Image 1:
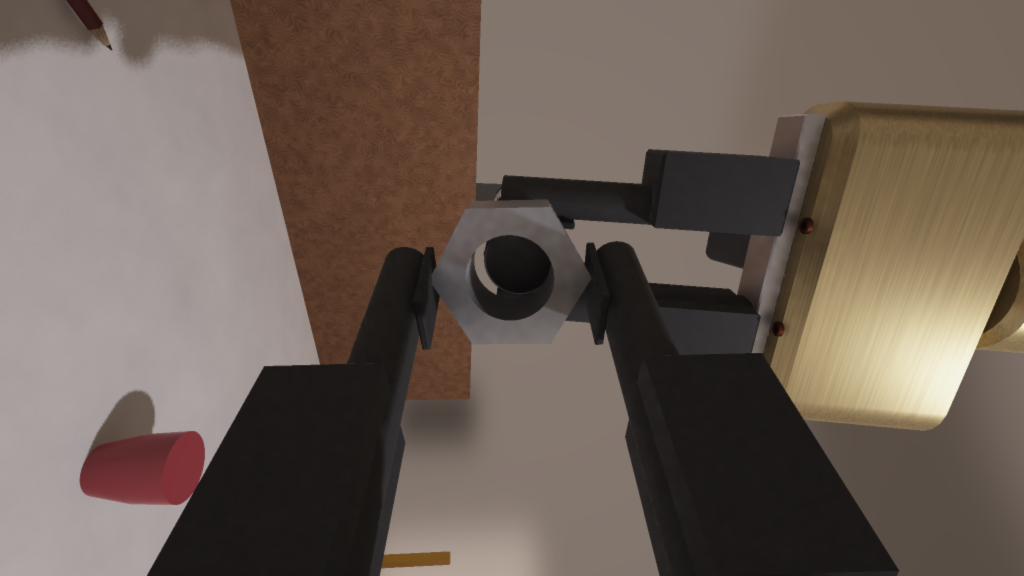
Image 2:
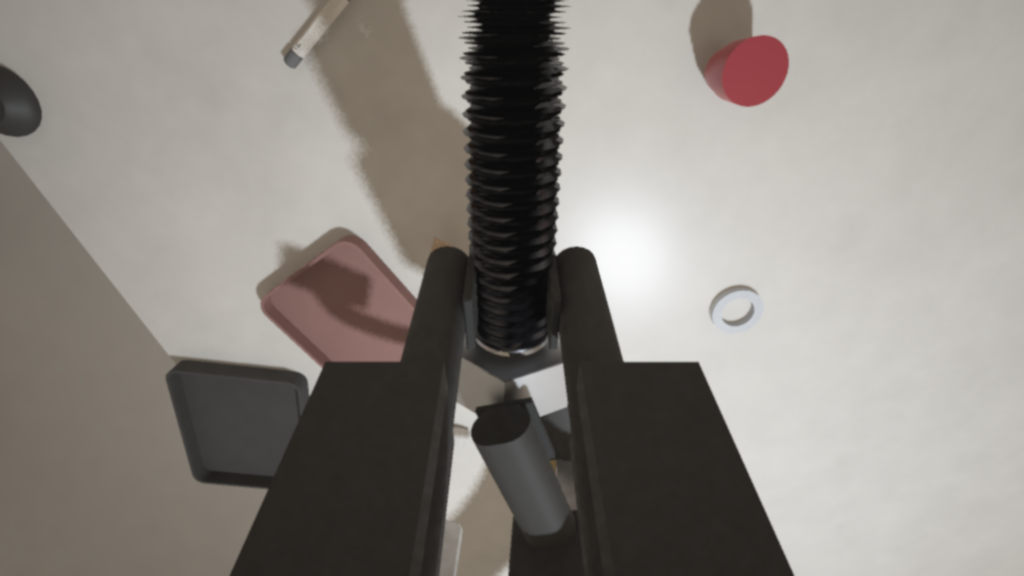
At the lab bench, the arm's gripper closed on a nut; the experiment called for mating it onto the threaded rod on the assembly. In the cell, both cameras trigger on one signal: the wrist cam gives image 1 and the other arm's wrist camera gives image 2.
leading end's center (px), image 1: (512, 261)
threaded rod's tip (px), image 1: (519, 261)
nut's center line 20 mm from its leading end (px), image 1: (509, 278)
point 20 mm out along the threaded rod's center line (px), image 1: (521, 280)
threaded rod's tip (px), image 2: (511, 329)
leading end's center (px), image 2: (511, 329)
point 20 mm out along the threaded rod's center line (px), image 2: (511, 377)
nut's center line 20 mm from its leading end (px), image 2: (509, 374)
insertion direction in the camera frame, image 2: [0.01, -0.84, -0.54]
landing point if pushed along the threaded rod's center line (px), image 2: (511, 324)
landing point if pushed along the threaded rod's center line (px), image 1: (512, 260)

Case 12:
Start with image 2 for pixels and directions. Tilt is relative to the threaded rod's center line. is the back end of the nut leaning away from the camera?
yes

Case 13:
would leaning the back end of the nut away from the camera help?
no

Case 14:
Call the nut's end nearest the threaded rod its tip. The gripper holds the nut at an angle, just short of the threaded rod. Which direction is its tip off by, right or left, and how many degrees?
Right, 2 degrees

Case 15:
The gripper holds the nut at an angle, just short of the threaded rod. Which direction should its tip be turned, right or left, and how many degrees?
Left, 2 degrees

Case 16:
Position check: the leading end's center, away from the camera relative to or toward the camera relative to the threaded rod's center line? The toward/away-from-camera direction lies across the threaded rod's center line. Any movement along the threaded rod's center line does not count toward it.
away
